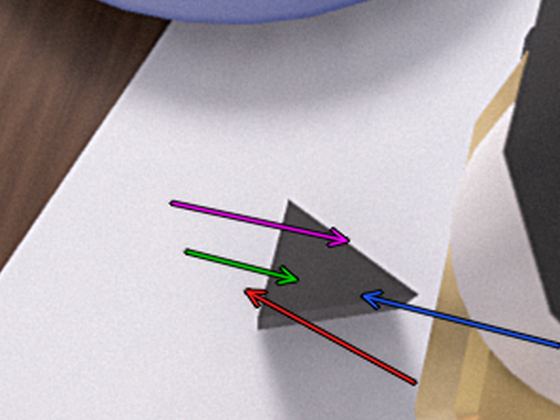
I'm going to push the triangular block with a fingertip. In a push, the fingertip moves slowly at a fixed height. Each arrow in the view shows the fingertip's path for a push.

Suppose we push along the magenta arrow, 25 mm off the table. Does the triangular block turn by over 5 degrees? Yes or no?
Yes
